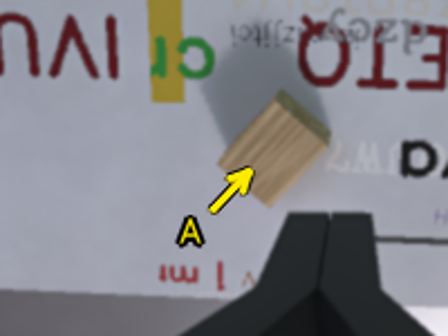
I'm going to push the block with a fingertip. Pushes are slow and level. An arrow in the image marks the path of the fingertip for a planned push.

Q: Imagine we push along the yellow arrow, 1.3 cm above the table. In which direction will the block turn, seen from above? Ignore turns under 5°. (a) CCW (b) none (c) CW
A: b
